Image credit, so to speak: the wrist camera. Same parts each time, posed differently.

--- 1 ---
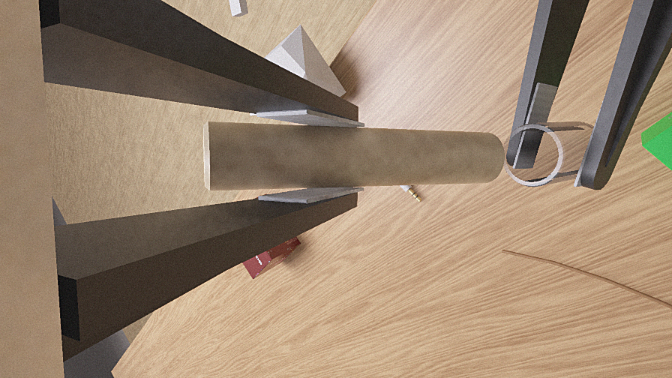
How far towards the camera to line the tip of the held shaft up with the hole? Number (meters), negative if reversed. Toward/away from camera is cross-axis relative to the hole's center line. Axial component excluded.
0.0087
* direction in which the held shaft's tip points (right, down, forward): [0.93, -0.03, 0.36]

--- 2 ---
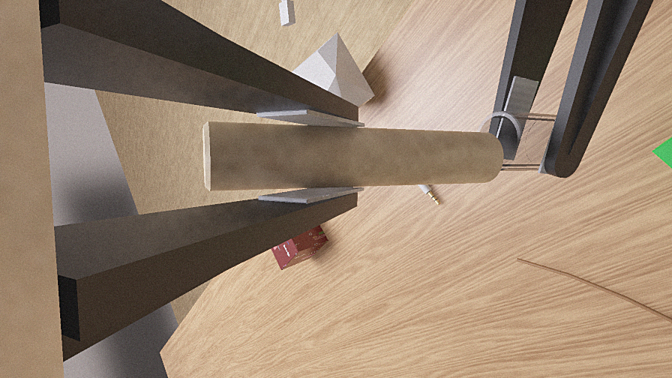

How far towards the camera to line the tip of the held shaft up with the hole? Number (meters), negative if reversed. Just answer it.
-0.0032
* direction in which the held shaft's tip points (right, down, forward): [0.93, -0.03, 0.37]

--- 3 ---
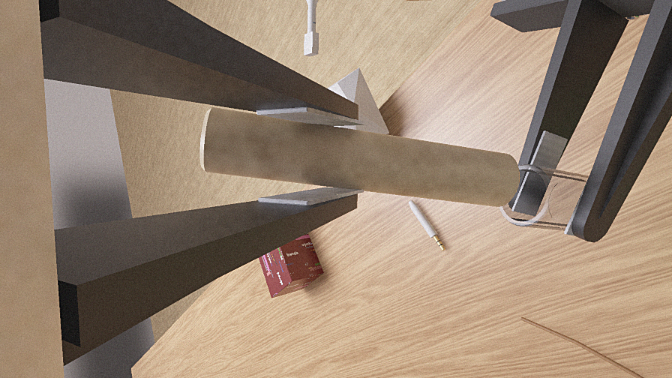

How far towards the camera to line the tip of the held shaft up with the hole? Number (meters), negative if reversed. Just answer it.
-0.0029
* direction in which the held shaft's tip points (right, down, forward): [0.97, 0.12, 0.21]

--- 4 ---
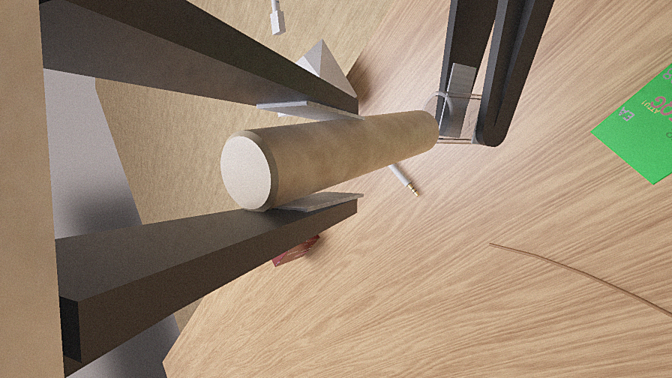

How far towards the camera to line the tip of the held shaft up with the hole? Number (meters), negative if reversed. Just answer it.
-0.0016
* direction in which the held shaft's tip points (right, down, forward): [0.58, -0.22, 0.78]

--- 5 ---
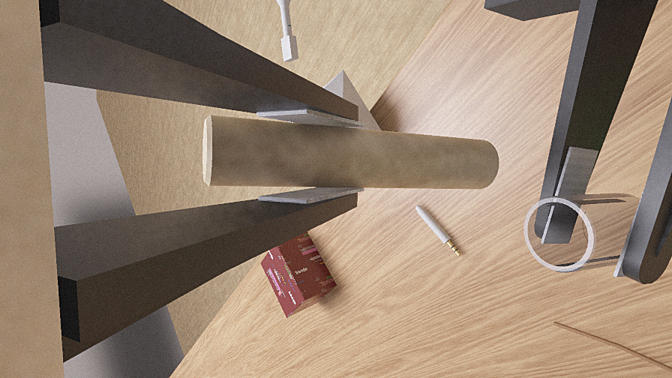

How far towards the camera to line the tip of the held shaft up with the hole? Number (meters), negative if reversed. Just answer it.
0.0248
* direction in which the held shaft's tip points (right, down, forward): [0.91, 0.01, 0.41]

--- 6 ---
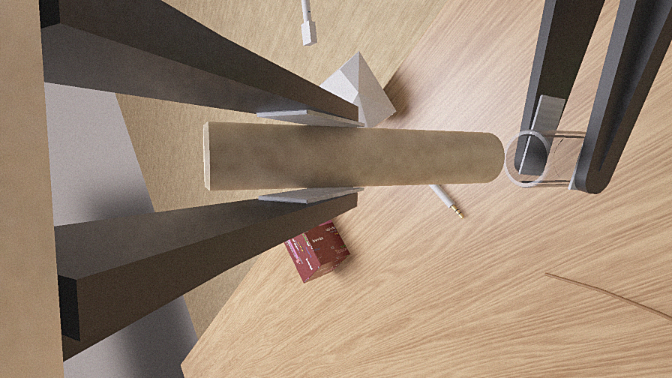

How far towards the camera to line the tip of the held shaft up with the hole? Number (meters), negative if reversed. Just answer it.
-0.0025
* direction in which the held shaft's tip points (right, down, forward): [0.93, -0.03, 0.36]

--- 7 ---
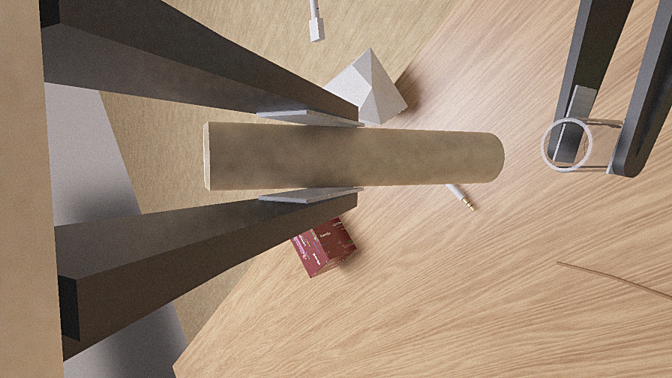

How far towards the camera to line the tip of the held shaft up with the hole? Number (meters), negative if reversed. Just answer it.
-0.0021
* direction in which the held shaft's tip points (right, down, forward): [0.93, -0.03, 0.36]

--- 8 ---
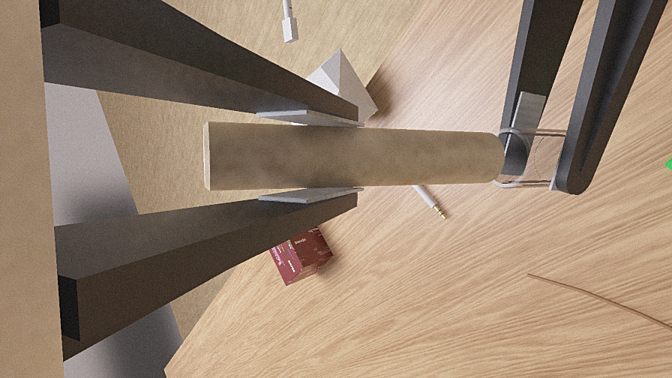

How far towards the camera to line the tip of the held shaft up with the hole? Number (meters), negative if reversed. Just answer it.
0.0000
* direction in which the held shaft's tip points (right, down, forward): [0.93, -0.03, 0.36]
